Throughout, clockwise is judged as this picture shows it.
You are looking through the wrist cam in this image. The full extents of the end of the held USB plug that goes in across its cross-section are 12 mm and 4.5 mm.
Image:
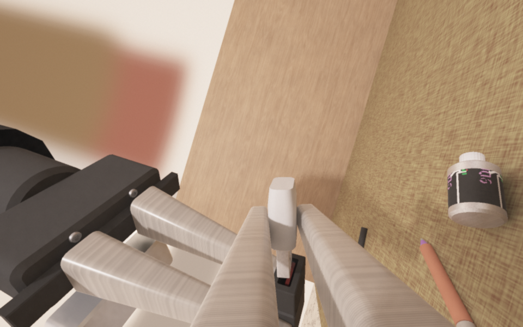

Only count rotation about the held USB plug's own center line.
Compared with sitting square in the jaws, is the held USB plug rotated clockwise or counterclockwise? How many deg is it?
clockwise, 11°
